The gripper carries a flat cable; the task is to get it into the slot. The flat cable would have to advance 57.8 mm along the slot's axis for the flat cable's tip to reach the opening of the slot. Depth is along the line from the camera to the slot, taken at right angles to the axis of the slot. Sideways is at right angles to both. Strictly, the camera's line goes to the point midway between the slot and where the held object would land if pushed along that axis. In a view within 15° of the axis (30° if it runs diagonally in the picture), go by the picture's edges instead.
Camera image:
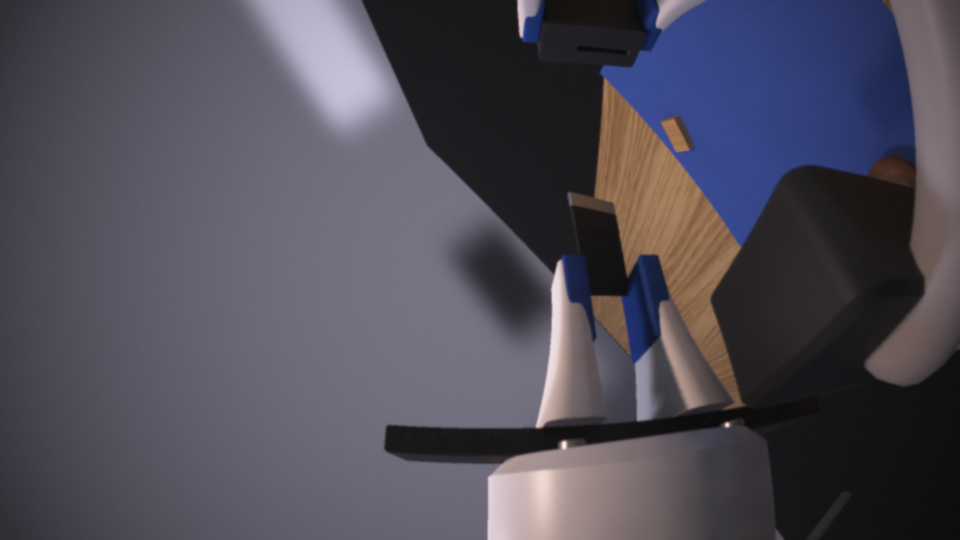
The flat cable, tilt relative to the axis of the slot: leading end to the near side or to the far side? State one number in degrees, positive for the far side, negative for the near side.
+2
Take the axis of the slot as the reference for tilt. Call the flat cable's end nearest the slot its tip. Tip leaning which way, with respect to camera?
Away from the camera.
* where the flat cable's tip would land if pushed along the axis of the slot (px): [571, 53]
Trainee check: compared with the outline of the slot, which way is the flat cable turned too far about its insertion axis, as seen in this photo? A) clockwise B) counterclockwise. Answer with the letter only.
A
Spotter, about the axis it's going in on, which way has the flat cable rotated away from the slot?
Clockwise
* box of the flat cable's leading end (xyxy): [567, 192, 613, 204]
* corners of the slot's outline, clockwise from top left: [578, 46], [629, 51], [627, 55], [577, 50]
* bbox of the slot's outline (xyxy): [577, 46, 629, 55]
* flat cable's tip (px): [591, 198]
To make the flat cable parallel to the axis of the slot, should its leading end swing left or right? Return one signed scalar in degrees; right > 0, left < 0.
+5
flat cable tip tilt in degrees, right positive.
-5
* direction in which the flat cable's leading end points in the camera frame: [-0.08, -0.96, 0.27]
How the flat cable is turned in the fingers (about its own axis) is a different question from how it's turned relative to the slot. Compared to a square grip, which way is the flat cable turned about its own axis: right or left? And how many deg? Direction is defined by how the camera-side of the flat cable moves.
right, 30°
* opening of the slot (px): [603, 50]
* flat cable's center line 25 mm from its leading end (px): [606, 280]
